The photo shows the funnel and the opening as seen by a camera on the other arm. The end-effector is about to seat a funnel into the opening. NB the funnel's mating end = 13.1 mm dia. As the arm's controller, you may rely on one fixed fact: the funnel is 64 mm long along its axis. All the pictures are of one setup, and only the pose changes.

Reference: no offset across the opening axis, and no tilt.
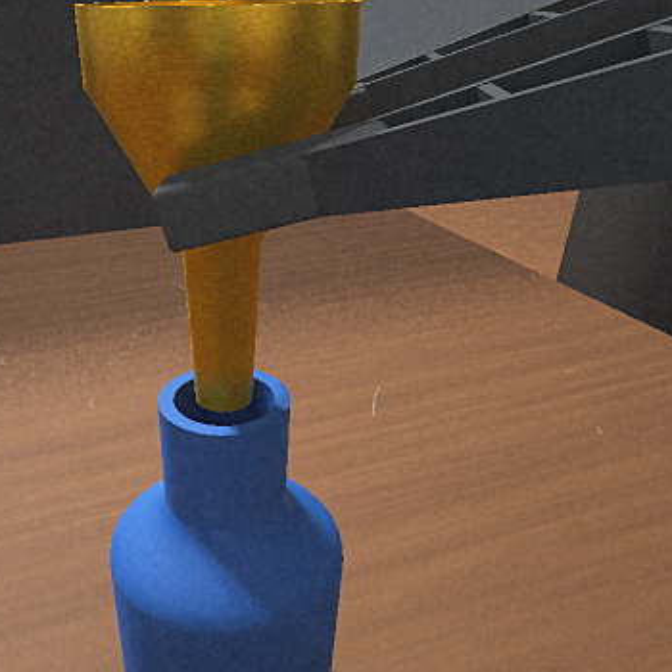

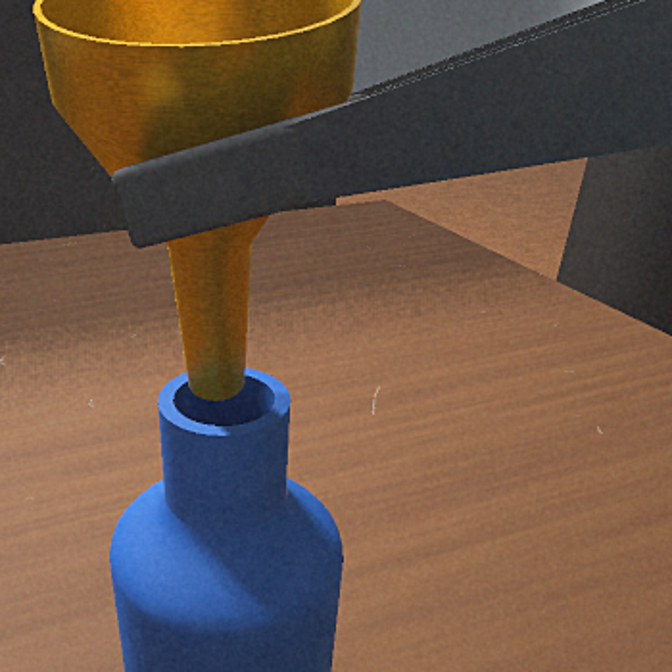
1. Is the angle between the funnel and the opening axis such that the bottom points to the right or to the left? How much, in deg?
1° right
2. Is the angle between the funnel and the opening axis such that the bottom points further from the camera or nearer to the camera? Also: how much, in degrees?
13° further
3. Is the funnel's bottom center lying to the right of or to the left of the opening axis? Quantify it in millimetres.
1 mm left
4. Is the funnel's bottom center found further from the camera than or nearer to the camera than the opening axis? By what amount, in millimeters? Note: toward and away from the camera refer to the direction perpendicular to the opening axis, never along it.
1 mm further
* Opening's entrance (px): [224, 397]

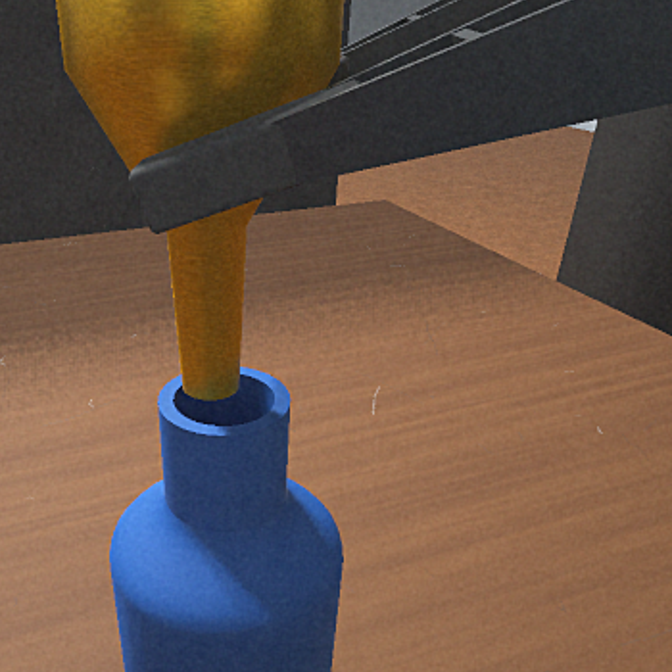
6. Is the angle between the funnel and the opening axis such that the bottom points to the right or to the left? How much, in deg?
0°
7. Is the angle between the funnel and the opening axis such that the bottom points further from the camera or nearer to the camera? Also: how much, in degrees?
0°
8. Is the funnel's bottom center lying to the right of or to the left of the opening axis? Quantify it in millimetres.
2 mm left
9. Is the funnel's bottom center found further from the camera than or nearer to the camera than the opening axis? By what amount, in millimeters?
0 mm
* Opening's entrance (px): [224, 397]

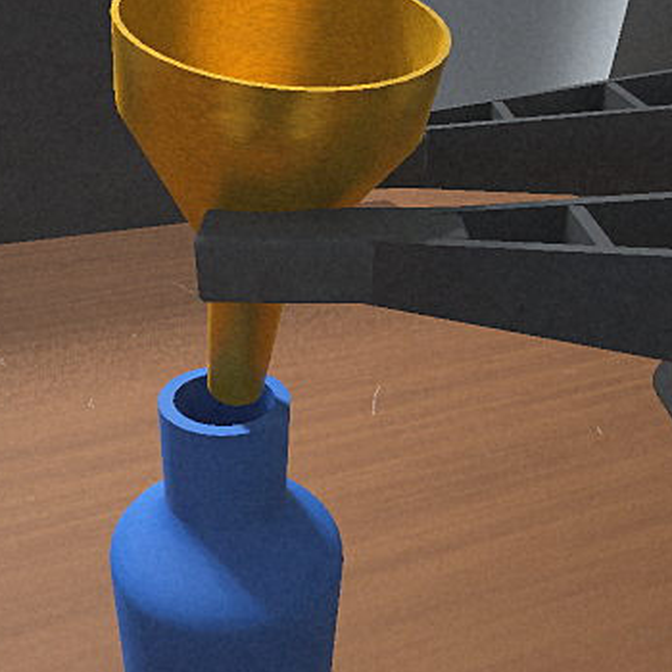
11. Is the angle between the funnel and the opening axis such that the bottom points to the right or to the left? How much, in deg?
5° left
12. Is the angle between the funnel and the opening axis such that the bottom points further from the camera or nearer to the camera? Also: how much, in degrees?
17° further
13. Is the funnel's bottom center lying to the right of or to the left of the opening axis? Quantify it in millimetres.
2 mm right
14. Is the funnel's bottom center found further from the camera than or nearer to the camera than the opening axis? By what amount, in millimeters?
1 mm further
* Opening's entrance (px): [224, 397]

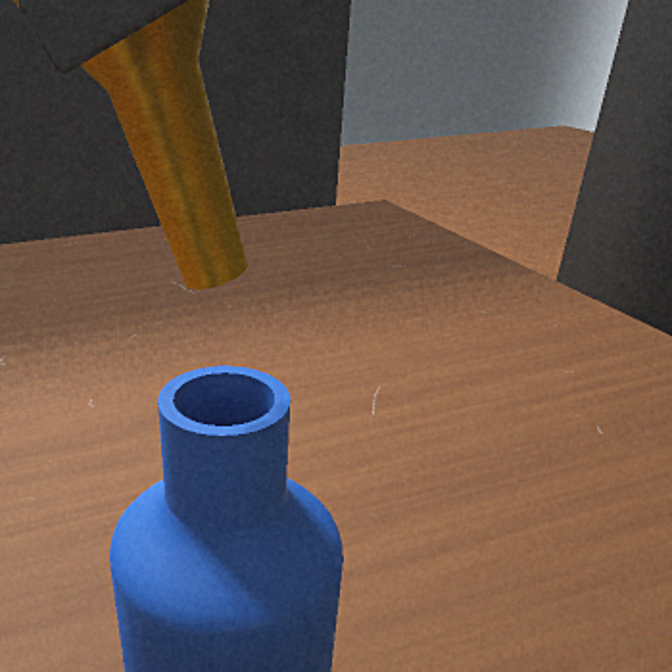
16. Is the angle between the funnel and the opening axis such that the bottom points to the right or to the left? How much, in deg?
16° right
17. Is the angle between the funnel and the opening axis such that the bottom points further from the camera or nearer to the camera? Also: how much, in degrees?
1° further
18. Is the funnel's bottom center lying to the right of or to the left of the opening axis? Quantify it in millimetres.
1 mm left
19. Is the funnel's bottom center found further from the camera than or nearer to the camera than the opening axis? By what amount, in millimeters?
5 mm nearer
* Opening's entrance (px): [224, 397]

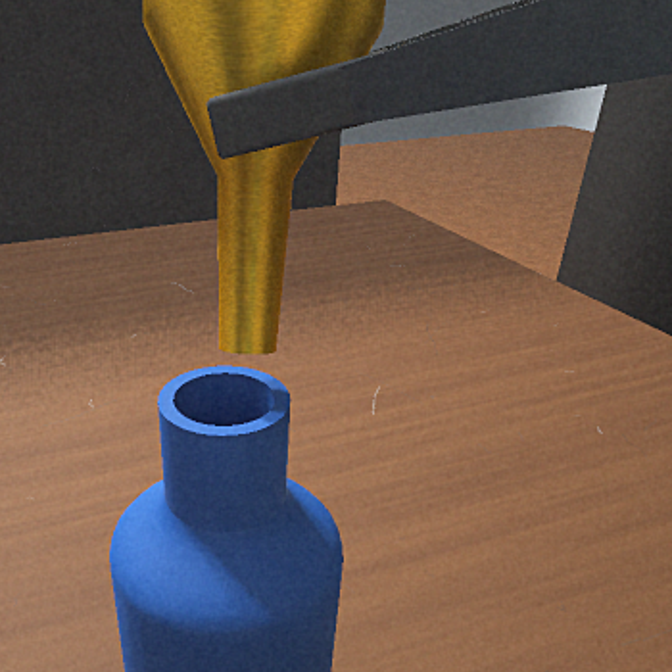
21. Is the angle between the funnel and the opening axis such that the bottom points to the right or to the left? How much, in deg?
2° left
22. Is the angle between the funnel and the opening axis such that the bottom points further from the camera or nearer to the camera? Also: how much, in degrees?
17° nearer
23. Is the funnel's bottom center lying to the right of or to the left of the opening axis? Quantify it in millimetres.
4 mm right
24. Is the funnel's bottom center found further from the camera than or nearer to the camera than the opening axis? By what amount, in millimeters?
3 mm further
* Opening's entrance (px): [224, 397]

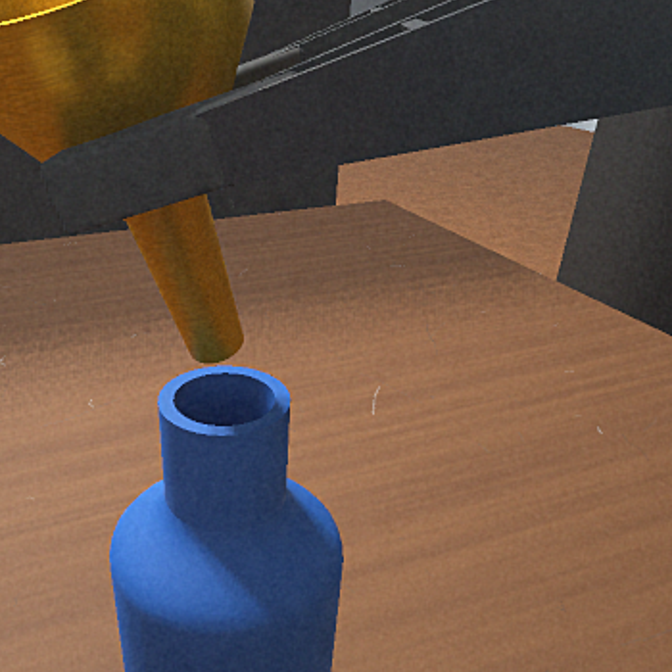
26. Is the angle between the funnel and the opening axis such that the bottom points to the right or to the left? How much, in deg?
14° right
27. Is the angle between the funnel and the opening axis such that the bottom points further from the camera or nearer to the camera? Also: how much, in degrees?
15° further
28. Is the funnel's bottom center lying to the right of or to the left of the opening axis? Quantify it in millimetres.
1 mm left
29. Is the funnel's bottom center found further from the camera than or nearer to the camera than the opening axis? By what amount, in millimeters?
4 mm further
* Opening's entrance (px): [224, 397]

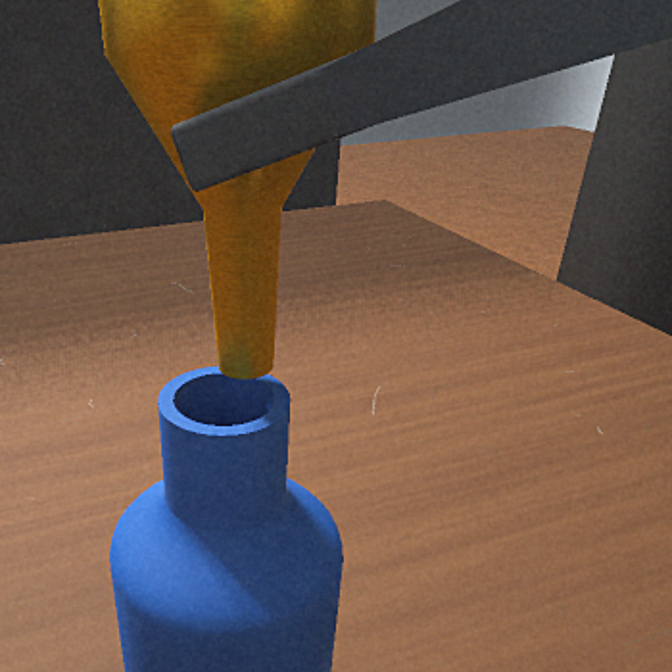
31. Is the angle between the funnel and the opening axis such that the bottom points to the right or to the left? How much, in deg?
1° right
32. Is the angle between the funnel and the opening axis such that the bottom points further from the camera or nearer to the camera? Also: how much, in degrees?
1° further
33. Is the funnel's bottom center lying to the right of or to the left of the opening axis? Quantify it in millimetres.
4 mm right
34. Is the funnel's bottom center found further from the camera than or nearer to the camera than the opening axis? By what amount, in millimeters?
5 mm further
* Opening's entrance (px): [224, 397]
